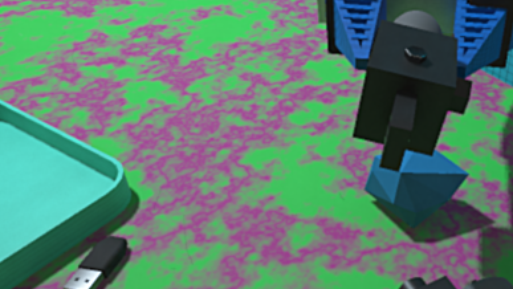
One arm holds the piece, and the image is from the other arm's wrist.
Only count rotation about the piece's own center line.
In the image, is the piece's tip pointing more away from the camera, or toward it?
Toward
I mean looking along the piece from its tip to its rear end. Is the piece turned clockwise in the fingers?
Yes
